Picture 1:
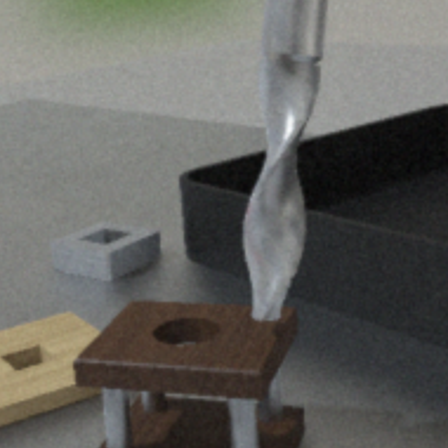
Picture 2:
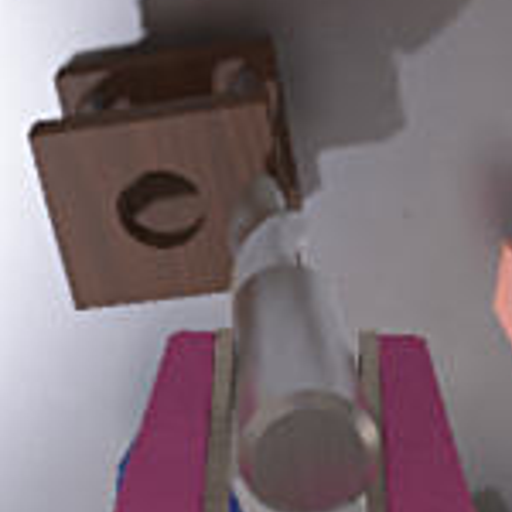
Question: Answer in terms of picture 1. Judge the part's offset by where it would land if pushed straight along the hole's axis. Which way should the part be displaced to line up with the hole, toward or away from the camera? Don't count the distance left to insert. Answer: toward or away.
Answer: away
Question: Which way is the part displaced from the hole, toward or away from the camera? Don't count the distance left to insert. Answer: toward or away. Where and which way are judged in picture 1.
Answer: toward
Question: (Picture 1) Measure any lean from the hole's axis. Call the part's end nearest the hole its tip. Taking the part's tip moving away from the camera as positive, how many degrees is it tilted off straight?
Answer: -11°
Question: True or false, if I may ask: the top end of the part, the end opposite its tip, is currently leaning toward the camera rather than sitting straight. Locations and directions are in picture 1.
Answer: False
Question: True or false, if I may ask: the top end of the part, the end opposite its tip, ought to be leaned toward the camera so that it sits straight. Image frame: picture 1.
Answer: True
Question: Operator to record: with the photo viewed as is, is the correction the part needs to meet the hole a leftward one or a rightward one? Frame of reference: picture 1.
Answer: Leftward
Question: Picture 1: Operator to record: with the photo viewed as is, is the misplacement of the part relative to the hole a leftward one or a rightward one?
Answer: Rightward
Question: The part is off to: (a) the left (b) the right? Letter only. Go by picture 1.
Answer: b
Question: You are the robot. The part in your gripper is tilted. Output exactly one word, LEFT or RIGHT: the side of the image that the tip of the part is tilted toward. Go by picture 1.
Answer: LEFT
